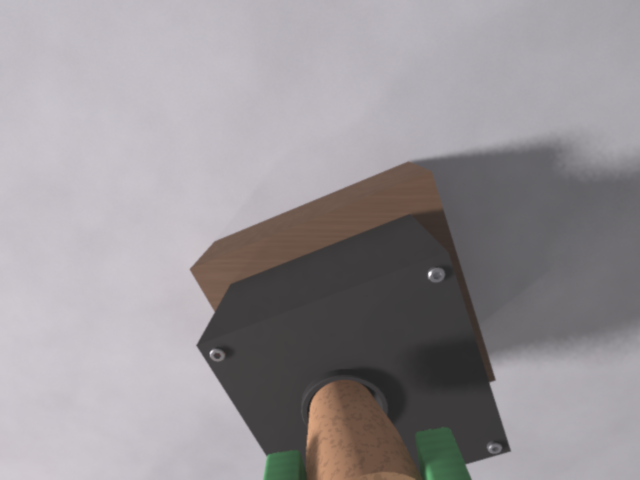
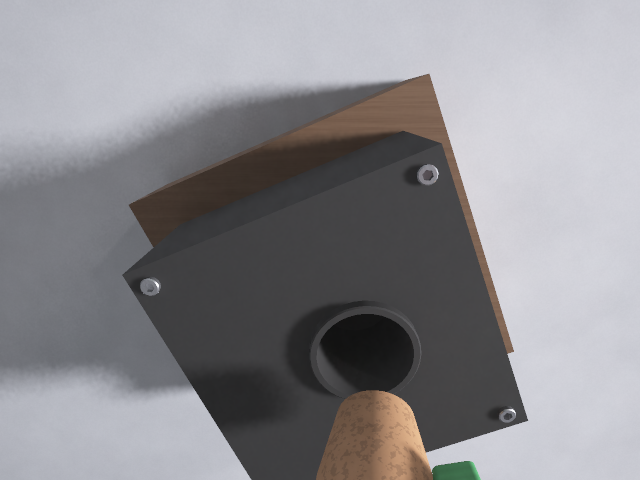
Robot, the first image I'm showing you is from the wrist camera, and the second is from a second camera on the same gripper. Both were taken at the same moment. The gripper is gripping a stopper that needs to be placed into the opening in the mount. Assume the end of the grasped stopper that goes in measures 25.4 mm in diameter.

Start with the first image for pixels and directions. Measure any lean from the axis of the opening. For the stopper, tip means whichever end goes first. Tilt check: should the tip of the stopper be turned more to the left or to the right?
right
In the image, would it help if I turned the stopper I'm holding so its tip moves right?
Yes
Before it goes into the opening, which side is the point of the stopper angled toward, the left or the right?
It's angled toward the left.
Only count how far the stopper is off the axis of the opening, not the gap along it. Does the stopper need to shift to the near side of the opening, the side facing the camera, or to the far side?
far
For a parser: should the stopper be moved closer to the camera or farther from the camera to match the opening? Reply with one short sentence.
It should be moved farther from the camera.
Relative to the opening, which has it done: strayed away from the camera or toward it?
toward
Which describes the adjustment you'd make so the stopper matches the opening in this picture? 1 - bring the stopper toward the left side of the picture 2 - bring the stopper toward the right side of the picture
2
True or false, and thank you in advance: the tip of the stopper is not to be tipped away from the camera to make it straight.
True
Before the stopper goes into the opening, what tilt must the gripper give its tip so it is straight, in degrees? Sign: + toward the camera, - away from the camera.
+5.1°
